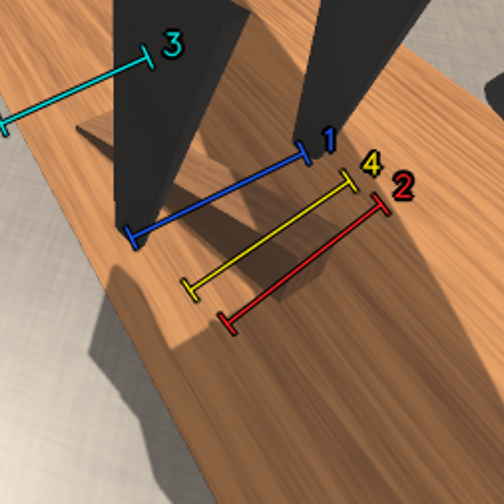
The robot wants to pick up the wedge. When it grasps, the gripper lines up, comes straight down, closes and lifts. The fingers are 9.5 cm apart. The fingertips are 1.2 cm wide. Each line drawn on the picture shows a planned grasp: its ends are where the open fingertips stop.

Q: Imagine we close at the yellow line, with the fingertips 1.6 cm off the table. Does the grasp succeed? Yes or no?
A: Yes
